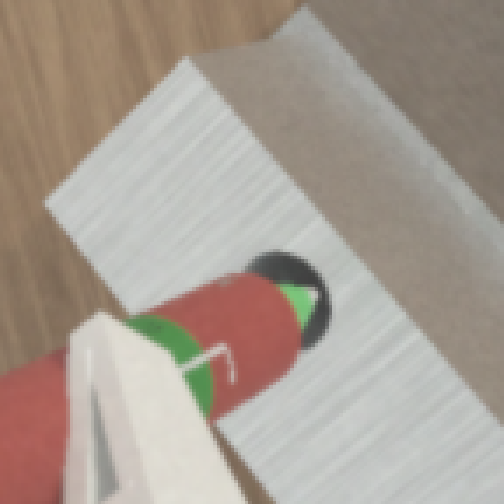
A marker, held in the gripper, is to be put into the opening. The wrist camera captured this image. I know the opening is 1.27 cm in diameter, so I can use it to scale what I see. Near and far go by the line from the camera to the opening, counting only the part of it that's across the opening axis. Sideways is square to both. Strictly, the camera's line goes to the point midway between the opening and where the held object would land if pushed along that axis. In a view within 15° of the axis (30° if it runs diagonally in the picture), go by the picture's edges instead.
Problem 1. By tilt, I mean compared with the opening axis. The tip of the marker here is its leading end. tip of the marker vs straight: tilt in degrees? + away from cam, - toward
+4°
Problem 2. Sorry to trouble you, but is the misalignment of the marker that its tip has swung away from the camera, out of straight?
Yes
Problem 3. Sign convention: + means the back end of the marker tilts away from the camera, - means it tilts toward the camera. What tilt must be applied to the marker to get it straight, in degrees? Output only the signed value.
+4
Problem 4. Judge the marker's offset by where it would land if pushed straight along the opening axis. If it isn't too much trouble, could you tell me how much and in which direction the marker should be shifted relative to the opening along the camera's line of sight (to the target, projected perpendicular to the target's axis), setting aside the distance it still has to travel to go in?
7.3 mm away from the camera
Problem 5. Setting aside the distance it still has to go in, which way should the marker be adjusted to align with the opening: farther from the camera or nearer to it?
Farther
